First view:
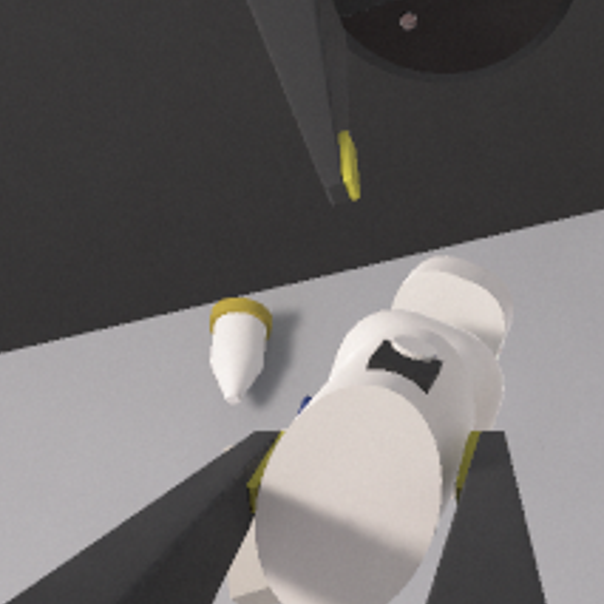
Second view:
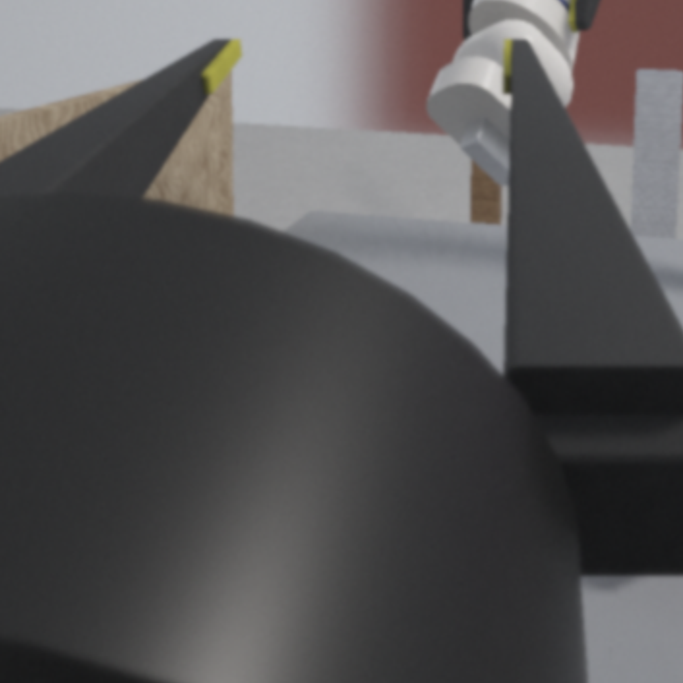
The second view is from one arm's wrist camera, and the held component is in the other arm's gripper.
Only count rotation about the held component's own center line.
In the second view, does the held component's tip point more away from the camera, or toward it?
toward

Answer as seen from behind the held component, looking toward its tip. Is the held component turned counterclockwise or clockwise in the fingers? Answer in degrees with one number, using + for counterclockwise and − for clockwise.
-21.1
